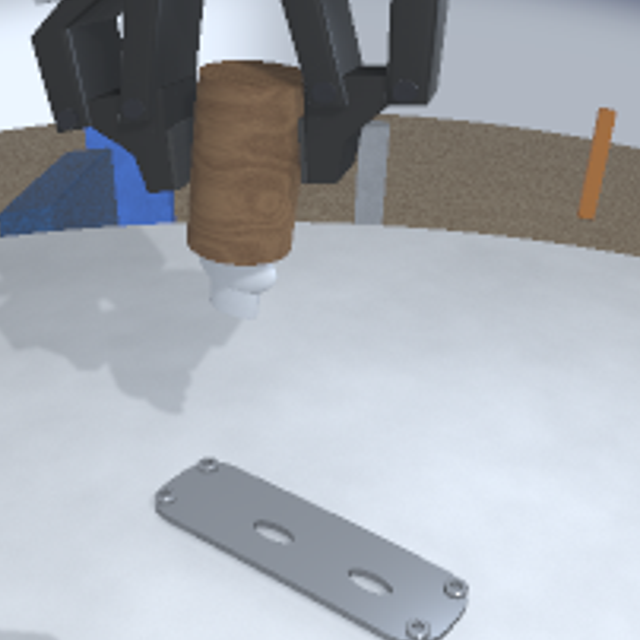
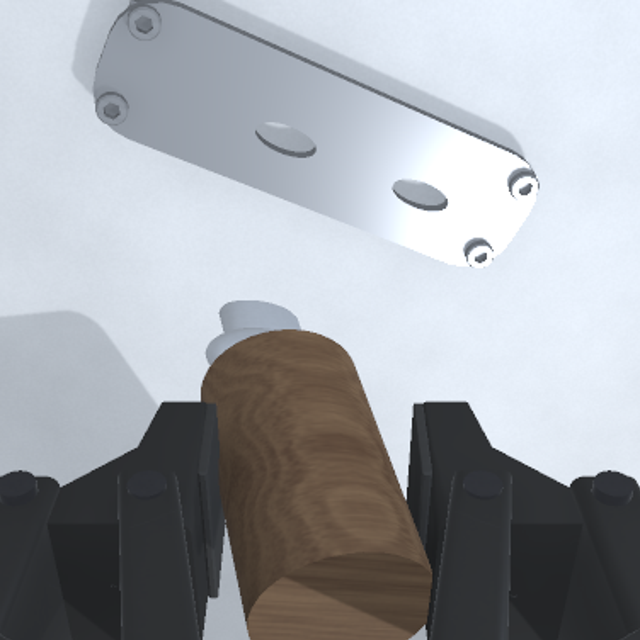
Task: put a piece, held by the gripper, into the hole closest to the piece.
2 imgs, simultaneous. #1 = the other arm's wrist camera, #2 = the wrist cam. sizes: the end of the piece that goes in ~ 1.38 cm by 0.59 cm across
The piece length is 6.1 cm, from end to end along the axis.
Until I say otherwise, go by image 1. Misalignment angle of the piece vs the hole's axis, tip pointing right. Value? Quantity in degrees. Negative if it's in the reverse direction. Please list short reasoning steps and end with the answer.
Tip at (233, 309)
50 mm back along its center line: (251, 118)
If it were straight, that would be at (228, 112)
The difference has a component of 23.8 px right
At about 4.81 px/mm, that's 23.8 / 4.81 = 4.9 mm
Its rear end leans asin(4.9 / 50) = 6° that way, so its tip points left
Answer: -6
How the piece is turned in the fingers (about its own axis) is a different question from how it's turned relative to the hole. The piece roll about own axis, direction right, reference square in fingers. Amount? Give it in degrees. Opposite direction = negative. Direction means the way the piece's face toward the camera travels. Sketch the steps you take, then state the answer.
Across its tip, its midline runs from (212, 301) to (254, 318)
Square in the fingers, that would run from (208, 305) to (258, 313)
So it's rolled about 21° left
Answer: -21
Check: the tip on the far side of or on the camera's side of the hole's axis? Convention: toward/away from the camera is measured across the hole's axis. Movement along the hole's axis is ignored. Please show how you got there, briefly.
Image 1: tip at (233, 309), hole at (273, 531)
Image 2: tip at (258, 314), hole at (286, 140)
Let g be the gap along the axis, d the offset away from image 1's camera, and s the offset to the right in image 1
s ≈ -8.6 mm
In image 1 it looks 55.5 mm out along the axis: 0.75 g + 0.66 d + 0.02 s = 55.5
In image 2 it looks 26.7 mm out along the axis: 0.43 g - 0.9 d - 0.13 s = 26.7
Solving: g = 69.9 mm, d = 5.0 mm
Answer: Far side
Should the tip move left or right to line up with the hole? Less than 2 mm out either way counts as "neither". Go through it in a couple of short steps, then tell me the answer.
Tip at (233, 309), hole at (273, 531)
Gap along the axis ≈ 70.0 mm
Pushed straight in, it lands at (244, 522)
Its miss has a component of 29.2 px left
Scale that way ≈ 3.4 px/mm
Offset = 29.2 / 3.4 = 8.6 mm
Answer: Right
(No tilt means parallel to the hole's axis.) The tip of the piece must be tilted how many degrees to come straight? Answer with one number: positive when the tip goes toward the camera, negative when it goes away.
+5°
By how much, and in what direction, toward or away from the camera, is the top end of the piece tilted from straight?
5° toward the camera
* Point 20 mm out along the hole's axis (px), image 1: (272, 477)
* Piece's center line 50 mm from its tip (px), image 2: (325, 547)
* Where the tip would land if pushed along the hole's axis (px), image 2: (241, 132)
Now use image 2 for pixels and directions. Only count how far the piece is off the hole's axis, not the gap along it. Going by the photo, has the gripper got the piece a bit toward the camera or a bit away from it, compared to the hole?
A bit toward the camera, 3.0 mm.
